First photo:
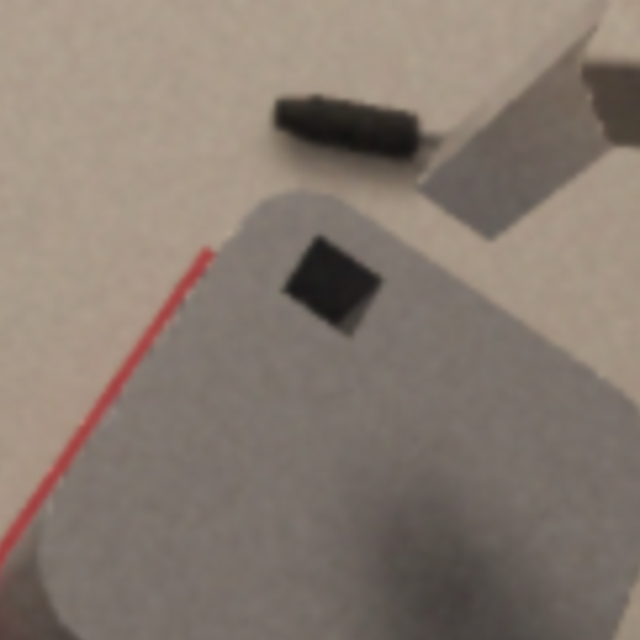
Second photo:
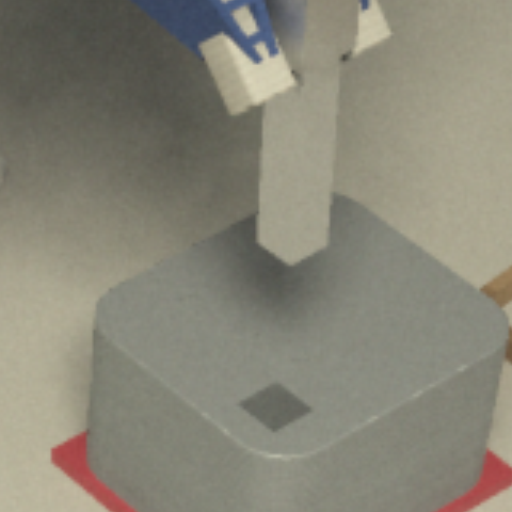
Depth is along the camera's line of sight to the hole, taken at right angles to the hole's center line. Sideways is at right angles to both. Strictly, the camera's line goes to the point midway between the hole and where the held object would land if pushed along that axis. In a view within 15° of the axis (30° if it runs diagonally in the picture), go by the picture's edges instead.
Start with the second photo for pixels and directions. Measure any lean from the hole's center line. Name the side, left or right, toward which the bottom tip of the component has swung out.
right
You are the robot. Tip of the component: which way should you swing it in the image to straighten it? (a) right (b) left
b
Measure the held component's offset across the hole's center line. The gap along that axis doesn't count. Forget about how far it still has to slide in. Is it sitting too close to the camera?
No
